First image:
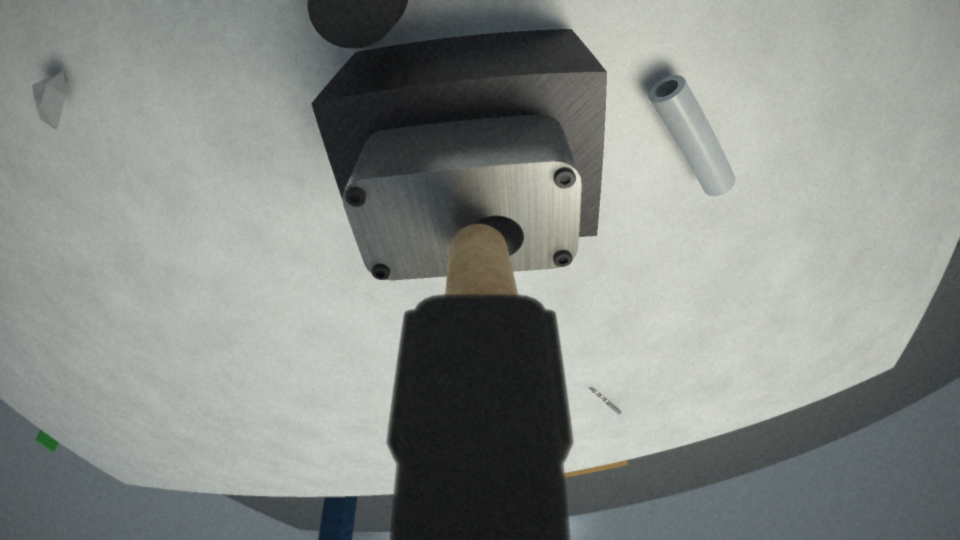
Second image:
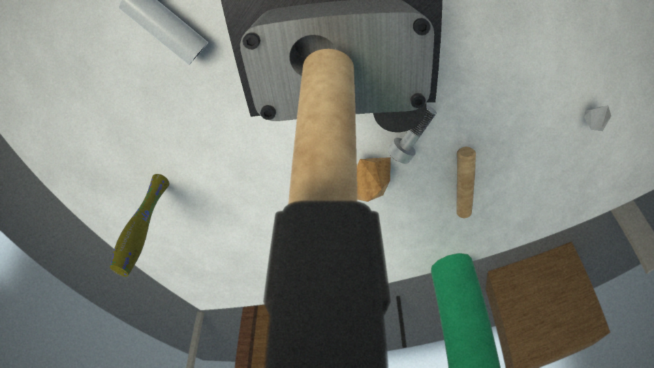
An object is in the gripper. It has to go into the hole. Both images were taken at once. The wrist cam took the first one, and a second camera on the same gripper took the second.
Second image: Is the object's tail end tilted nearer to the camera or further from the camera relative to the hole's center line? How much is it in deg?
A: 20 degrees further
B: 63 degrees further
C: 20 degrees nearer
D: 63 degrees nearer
A
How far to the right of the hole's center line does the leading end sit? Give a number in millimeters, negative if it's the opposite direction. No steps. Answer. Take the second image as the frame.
5.9
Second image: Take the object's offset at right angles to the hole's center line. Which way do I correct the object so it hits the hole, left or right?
left
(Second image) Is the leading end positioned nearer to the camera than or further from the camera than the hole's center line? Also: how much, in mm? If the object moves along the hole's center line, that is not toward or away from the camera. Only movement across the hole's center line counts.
0.4 mm further
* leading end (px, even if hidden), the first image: (478, 249)
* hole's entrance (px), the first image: (495, 238)
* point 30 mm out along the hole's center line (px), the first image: (498, 305)
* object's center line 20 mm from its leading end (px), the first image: (480, 275)
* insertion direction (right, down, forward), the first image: [0.00, -0.69, 0.72]
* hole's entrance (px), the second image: (313, 57)
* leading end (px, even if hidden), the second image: (328, 65)
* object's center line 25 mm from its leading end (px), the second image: (326, 115)
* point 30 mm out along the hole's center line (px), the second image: (309, 90)
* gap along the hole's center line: 6.6 mm
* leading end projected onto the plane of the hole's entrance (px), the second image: (328, 59)
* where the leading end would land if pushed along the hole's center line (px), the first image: (478, 236)
